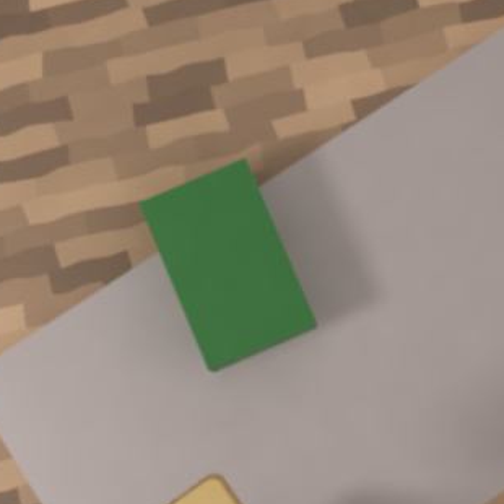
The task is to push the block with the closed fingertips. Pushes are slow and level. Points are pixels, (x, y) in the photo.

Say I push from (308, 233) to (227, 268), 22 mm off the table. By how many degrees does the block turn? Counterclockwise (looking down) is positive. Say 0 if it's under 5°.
0
